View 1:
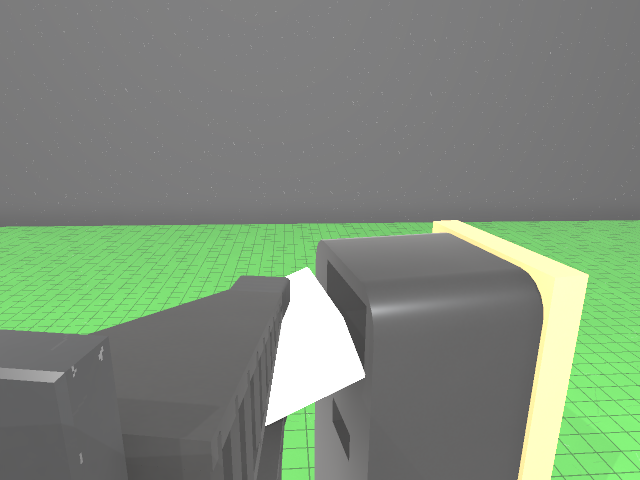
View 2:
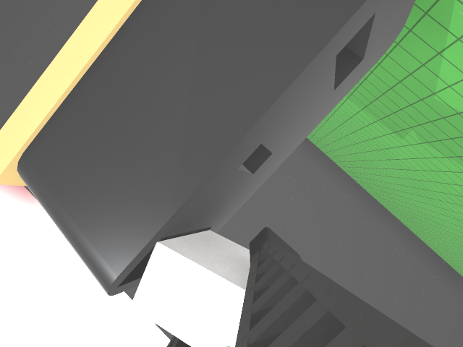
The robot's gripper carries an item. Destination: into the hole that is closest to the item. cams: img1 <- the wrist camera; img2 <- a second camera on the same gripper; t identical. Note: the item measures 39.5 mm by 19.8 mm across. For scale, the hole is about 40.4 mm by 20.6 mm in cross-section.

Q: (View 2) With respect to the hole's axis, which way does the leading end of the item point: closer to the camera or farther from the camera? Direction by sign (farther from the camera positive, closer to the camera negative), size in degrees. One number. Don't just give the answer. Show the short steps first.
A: If it were straight, the item would be seen about 79° from end-on
It's seen about 70° from end-on
Its tail end leans 79 - 70 = 9° closer to the camera, so its leading end points farther from the camera
Answer: 9

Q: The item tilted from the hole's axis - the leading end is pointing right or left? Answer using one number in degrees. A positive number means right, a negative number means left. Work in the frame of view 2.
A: -18

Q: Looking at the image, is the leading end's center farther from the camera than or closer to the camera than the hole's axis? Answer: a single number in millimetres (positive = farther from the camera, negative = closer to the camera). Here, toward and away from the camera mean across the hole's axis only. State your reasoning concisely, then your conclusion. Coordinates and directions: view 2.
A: View 2: leading end at (176, 261), hole at (172, 252)
View 1: leading end at (334, 315), hole at (343, 310)
Let g be the gap along the axis, d the offset away from view 2's camera, and s the offset to the right in view 2
s ≈ -1.0 mm
In view 2 it looks 3.1 mm out along the axis: 0.98 g + 0.22 d = 3.1
In view 1 it looks 1.2 mm across the axis (down is positive): -0.79 d + 0.61 s = 1.2
Solving: g = 3.7 mm, d = -2.3 mm
Answer: -2.3
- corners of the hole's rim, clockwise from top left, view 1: (327, 259), (366, 306), (363, 375), (326, 313)
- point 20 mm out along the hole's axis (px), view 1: (279, 316)
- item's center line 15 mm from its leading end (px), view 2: (214, 282)
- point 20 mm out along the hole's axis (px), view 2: (210, 297)
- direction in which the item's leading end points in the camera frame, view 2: [-0.87, -0.37, 0.31]
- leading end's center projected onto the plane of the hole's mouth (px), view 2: (169, 253)
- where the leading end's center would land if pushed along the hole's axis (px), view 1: (345, 314)

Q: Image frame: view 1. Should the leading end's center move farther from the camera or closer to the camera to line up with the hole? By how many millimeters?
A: 2.1 mm farther

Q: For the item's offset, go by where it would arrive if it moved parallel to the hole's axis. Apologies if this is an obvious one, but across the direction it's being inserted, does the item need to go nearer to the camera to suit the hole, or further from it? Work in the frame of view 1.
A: further
